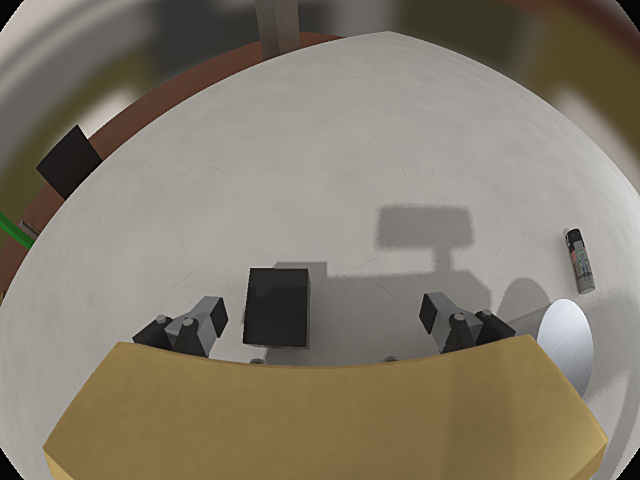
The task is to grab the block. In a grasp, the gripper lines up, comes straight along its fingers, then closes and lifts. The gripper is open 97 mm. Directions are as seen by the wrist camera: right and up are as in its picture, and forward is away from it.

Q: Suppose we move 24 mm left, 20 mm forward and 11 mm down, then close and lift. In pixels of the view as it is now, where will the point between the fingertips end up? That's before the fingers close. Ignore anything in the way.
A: (280, 318)

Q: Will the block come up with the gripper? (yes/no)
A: yes
